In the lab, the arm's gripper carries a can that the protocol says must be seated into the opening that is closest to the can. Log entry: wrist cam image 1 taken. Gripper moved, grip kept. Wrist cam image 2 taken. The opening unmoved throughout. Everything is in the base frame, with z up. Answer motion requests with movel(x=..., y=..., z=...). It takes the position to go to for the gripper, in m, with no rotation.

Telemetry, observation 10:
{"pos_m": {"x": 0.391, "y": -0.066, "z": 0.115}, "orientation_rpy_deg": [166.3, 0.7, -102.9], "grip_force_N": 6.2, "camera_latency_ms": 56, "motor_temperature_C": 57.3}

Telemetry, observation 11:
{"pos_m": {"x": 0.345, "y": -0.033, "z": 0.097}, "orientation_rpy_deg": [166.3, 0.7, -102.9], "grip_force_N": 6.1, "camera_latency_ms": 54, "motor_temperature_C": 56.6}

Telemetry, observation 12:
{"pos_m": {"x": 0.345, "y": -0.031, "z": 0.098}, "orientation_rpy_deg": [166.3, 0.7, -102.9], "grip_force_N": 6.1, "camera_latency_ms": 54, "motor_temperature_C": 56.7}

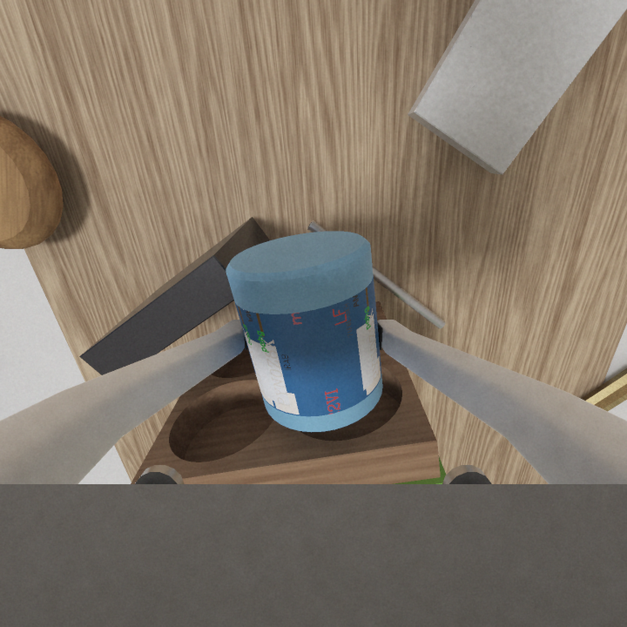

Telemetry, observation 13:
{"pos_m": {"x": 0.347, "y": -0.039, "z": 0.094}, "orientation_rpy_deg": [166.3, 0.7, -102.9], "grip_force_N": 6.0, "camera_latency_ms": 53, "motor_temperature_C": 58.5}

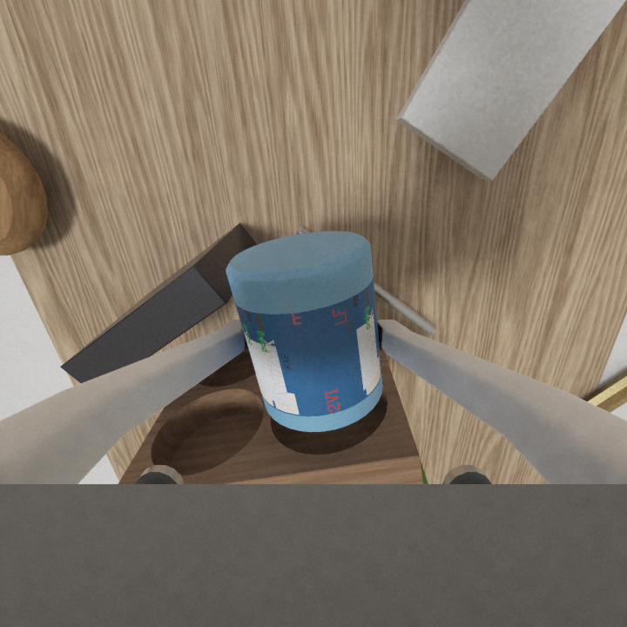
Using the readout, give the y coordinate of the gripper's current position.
-0.039
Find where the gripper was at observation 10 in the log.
{"x": 0.391, "y": -0.066, "z": 0.115}
